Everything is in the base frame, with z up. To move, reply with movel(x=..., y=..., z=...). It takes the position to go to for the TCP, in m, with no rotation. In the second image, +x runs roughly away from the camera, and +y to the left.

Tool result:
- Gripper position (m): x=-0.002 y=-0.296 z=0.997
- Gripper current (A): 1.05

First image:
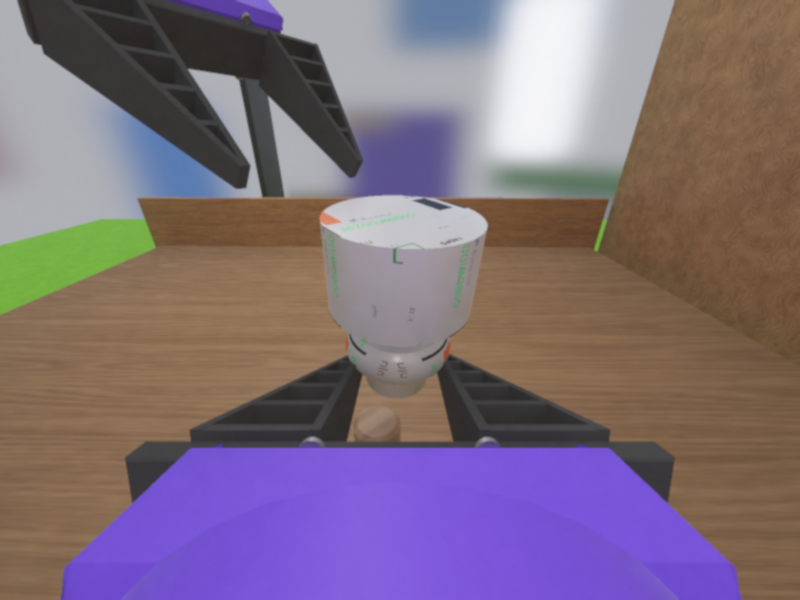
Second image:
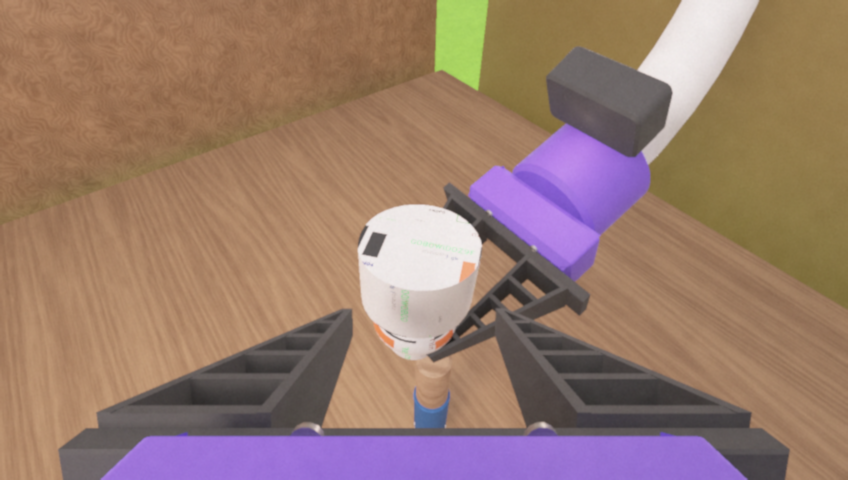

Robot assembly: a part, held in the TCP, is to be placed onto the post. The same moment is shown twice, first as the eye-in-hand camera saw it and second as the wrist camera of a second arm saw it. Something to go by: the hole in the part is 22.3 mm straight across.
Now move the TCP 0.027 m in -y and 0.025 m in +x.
movel(x=0.023, y=-0.323, z=0.997)
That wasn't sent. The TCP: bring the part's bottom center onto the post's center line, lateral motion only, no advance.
movel(x=-0.005, y=-0.308, z=0.997)
